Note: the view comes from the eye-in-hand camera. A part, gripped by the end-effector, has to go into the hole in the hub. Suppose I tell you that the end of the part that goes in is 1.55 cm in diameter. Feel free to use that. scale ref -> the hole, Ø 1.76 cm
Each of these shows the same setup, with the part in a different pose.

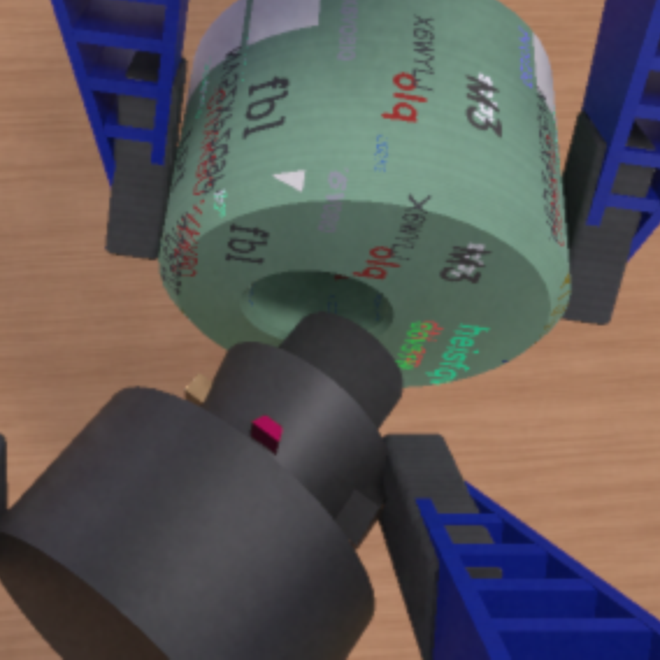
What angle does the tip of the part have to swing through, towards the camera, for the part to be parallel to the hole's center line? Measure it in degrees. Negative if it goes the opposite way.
7
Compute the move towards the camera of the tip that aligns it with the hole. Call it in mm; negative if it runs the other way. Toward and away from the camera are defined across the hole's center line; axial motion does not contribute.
3.0

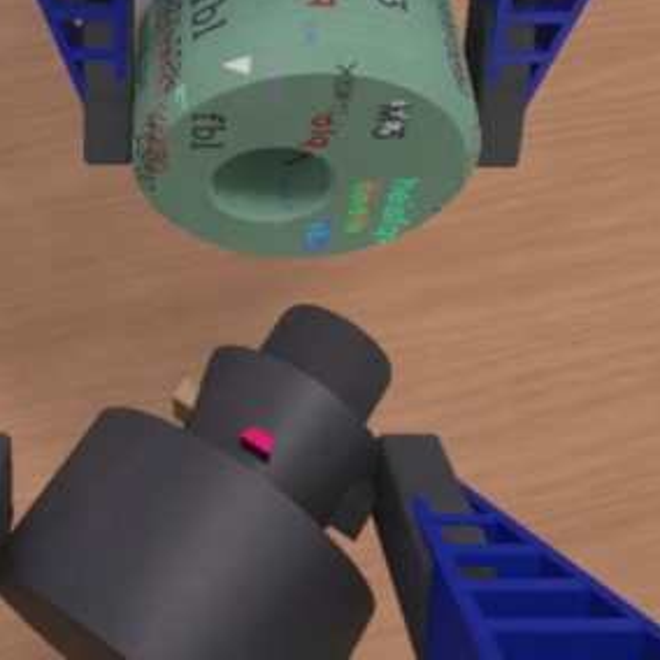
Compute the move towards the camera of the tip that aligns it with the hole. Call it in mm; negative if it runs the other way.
-7.8

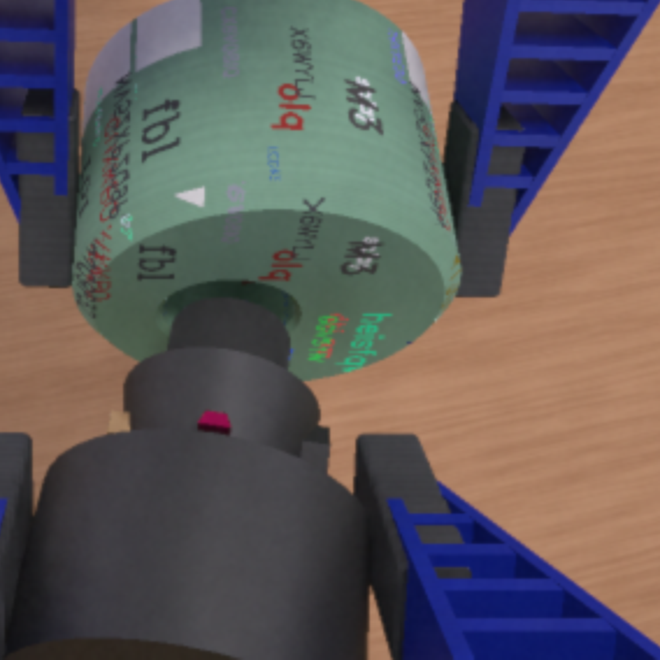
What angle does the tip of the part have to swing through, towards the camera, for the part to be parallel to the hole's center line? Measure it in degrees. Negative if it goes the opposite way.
7
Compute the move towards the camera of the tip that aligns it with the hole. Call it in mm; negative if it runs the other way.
-2.4

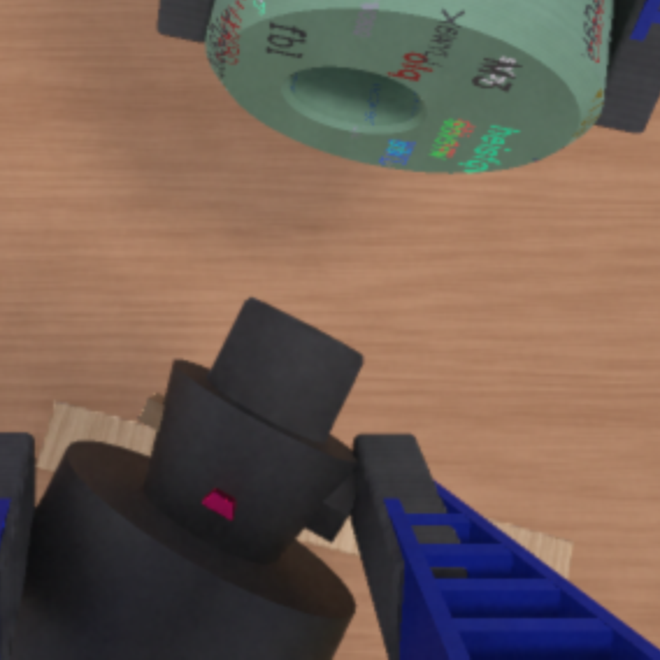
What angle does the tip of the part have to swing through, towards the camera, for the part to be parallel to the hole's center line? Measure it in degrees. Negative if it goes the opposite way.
-16
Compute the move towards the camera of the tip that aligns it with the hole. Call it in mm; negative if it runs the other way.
-4.3

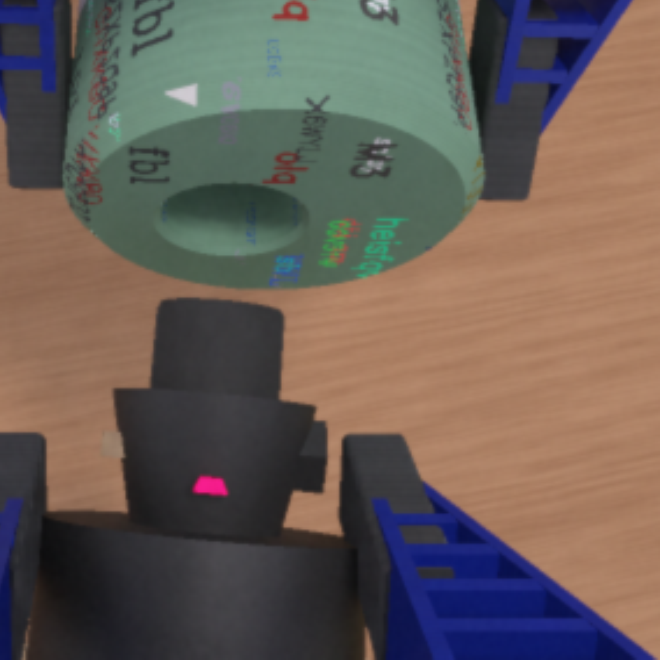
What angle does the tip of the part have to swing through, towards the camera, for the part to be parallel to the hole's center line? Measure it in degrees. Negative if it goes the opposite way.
-16
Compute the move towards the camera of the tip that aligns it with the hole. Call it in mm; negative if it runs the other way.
3.5
